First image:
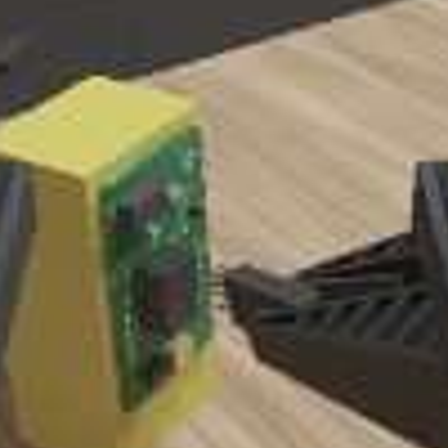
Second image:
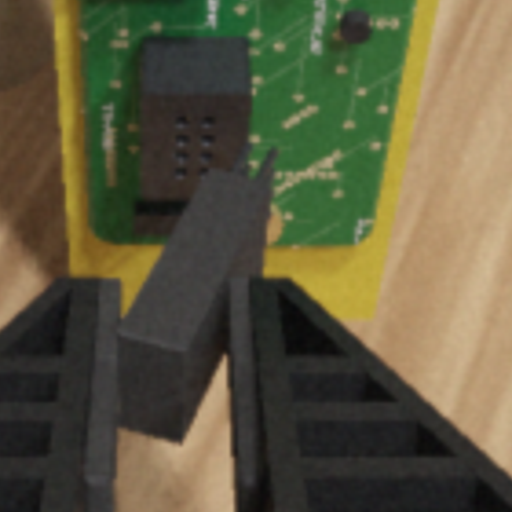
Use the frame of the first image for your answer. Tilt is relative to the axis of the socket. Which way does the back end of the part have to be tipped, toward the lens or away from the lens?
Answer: Away from the lens
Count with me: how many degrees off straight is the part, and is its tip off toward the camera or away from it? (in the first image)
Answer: 23 degrees, away from the camera.
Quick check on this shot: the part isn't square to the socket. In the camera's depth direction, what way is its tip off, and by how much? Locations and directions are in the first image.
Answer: Away from the camera, 23°
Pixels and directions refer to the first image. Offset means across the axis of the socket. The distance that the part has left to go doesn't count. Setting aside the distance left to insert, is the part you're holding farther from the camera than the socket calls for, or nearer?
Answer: Farther
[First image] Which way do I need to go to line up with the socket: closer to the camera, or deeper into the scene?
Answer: Closer to the camera.
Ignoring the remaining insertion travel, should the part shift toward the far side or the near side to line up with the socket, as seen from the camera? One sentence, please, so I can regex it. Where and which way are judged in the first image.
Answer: It should shift toward the near side.
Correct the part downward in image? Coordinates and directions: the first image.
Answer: Yes
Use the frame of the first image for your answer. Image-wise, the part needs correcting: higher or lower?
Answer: Lower
